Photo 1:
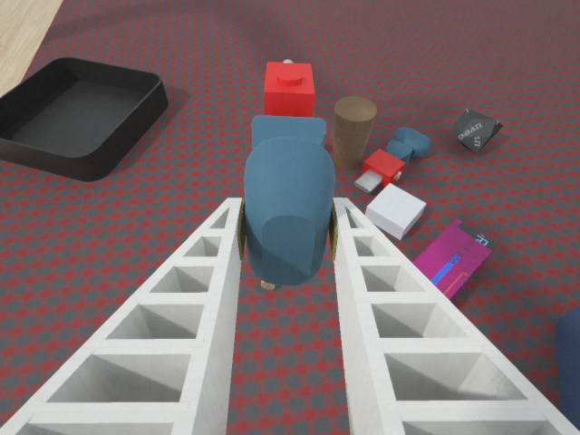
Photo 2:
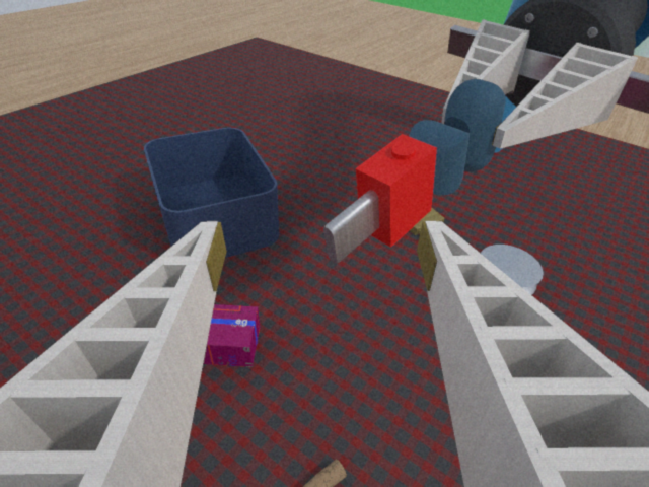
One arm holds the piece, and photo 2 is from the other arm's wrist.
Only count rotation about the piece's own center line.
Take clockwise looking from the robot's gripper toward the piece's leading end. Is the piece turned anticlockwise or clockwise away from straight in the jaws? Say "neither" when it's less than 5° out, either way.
neither
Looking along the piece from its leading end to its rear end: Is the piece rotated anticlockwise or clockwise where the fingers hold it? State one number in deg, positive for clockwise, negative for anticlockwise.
-3
